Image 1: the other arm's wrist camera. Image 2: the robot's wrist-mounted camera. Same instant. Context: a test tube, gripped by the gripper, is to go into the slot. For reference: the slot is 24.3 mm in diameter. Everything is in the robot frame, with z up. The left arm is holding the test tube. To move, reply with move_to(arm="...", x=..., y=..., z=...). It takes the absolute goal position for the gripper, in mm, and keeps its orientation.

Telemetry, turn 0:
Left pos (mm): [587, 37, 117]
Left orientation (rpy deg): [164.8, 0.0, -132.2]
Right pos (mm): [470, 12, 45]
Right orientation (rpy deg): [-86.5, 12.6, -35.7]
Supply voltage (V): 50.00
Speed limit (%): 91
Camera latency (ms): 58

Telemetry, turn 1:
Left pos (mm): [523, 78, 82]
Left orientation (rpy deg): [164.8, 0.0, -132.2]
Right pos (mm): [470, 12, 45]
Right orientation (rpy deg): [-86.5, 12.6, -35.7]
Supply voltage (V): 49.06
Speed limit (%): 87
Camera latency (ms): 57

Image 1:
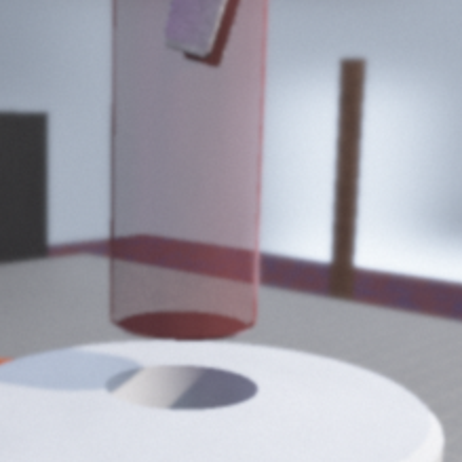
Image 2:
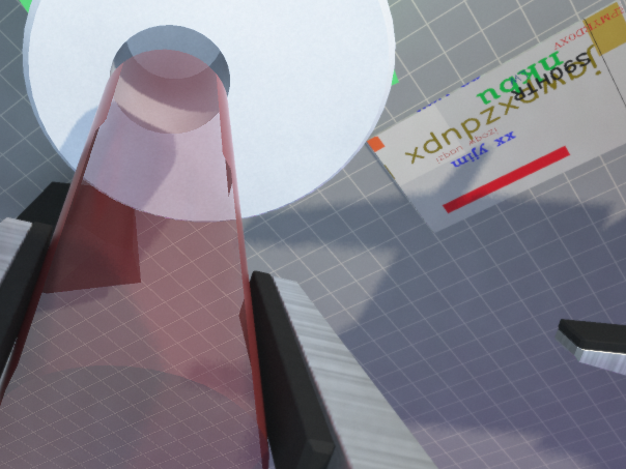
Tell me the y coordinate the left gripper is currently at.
78
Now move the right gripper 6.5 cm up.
move_to(arm="right", x=470, y=12, z=110)
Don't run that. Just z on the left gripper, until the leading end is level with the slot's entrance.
move_to(arm="left", x=523, y=78, z=72)
